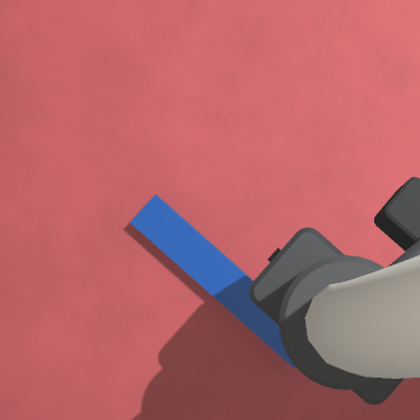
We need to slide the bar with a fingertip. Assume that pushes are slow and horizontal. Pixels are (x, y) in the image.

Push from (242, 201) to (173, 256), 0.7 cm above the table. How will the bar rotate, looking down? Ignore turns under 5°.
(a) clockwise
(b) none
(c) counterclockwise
c
